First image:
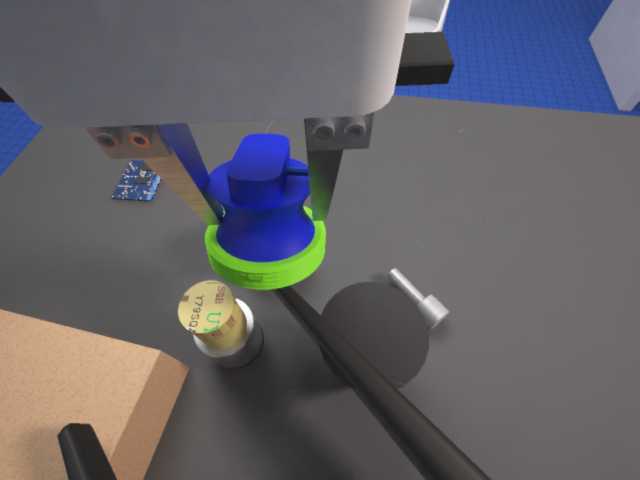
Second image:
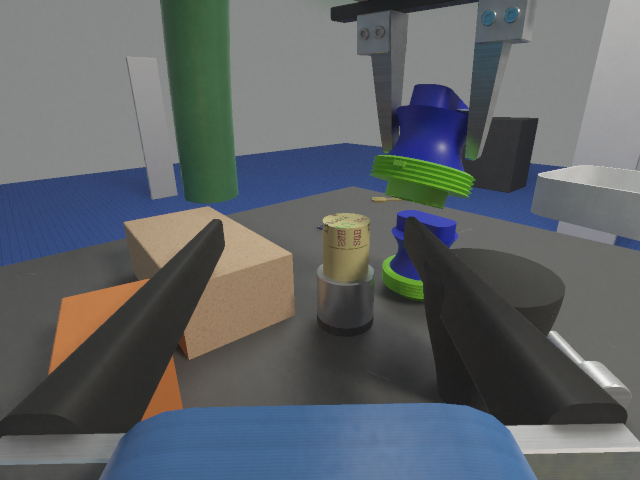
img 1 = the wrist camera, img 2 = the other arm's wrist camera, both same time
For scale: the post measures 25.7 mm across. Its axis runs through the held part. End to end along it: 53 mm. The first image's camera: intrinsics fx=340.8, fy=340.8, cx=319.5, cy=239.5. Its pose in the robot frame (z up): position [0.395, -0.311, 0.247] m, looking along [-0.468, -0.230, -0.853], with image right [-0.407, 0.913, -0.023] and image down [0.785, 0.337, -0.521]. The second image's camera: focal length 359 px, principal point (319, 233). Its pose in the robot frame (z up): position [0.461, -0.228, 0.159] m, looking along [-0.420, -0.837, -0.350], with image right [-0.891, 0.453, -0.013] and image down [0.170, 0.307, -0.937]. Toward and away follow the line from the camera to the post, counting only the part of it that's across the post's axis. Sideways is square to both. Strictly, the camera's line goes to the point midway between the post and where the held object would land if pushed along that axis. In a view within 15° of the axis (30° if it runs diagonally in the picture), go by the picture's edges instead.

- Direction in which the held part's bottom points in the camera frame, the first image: [-0.04, 0.77, 0.63]
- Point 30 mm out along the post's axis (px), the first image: (182, 278)
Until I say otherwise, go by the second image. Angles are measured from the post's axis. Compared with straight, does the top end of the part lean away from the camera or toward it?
away
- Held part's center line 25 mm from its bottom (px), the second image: (427, 153)
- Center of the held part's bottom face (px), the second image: (413, 201)
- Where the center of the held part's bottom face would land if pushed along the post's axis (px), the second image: (411, 222)
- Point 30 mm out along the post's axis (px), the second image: (347, 164)
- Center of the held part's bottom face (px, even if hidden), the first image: (268, 260)
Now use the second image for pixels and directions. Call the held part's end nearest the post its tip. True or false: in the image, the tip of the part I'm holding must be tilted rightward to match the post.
True
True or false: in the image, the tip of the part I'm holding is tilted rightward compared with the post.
False
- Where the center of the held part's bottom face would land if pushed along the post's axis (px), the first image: (272, 271)
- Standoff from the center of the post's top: 11 mm
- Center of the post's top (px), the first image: (206, 305)
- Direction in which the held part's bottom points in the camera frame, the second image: [-0.24, 0.96, 0.13]
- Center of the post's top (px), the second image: (346, 220)
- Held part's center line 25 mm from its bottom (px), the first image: (265, 216)
